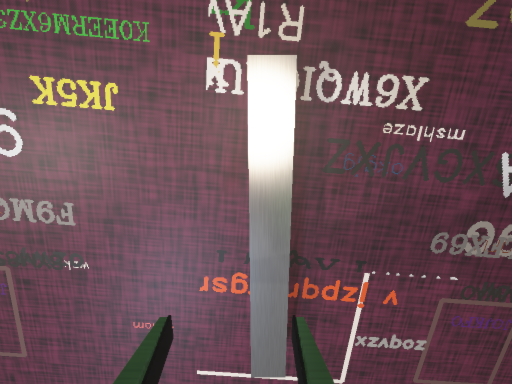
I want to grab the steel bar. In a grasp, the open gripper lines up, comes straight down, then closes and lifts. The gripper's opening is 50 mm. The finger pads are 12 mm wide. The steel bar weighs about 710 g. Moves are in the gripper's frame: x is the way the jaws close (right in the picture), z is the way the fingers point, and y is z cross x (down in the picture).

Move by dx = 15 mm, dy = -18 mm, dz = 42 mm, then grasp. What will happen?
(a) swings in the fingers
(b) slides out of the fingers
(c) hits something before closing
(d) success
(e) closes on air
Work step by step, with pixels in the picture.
Open fingertips: (218, 241) and (311, 241)
Their height above the table: 18 mm
Way in: clear.
The fingers overlap it by 6 mm from their tips.
Width at the pads: 20 mm
Once gripped, the pads press on it head-on.
Weight: about 710 g
Center of mass: (268, 234), 1 mm horizontally from the middle of where it's gripped
The pads can hold that.
Answer: d

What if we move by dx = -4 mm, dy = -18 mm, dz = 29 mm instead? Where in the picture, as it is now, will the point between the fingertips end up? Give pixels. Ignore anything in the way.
(227, 253)

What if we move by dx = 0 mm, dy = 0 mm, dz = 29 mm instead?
(236, 283)
